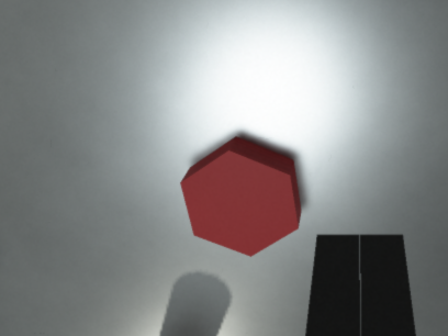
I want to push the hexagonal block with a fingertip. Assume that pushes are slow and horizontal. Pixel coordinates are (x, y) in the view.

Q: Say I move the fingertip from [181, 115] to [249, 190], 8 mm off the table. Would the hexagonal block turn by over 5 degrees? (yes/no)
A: yes
